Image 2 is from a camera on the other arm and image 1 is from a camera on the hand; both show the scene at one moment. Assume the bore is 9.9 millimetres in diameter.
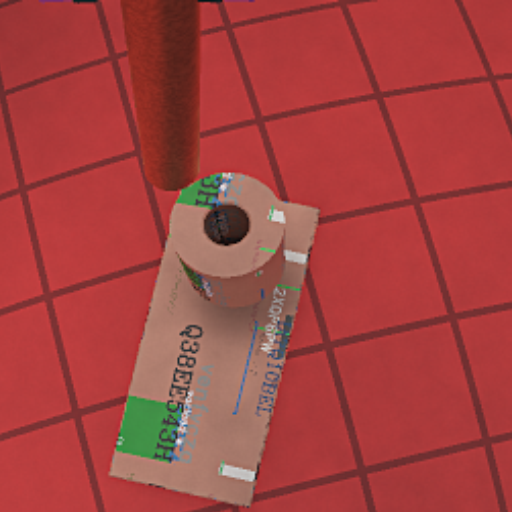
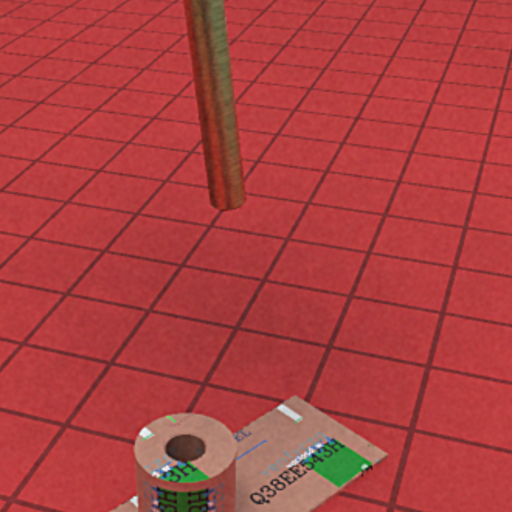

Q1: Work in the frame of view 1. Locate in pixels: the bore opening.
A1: (226,223)

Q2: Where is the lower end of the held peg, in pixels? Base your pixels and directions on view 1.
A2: (172,169)

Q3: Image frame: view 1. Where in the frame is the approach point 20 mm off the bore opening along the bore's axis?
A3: (218,189)

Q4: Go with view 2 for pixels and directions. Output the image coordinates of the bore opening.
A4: (185,446)

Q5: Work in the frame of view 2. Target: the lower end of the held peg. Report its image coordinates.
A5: (228,203)

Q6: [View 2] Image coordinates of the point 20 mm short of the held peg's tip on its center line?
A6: (217,116)

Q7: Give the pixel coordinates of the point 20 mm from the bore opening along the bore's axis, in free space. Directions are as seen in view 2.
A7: (183,381)

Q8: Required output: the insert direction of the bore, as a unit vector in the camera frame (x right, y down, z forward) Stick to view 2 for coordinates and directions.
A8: [0.01, 0.85, 0.53]

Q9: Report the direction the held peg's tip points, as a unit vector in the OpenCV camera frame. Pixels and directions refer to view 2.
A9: [0.13, 0.85, 0.51]

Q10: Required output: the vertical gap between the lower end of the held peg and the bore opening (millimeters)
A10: 61.0

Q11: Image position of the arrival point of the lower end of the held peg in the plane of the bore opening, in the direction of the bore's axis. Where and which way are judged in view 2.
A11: (226,420)

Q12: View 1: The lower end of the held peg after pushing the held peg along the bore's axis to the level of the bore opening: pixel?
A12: (211,282)

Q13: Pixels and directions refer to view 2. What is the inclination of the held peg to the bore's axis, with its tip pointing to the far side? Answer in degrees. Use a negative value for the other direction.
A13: -1

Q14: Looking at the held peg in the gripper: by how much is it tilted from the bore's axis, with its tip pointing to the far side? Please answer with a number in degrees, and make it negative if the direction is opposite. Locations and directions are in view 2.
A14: -1

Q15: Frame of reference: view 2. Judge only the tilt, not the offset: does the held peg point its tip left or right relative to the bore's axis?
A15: Right

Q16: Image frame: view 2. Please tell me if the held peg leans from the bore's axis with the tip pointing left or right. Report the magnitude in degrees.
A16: 7° right

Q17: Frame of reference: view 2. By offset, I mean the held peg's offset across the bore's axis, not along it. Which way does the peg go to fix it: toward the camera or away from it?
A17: Toward the camera, 9.3 mm.

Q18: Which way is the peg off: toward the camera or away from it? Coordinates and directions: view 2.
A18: Away from the camera, 9.3 mm.

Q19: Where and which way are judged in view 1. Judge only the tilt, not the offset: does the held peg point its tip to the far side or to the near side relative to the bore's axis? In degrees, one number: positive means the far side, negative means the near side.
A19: -1
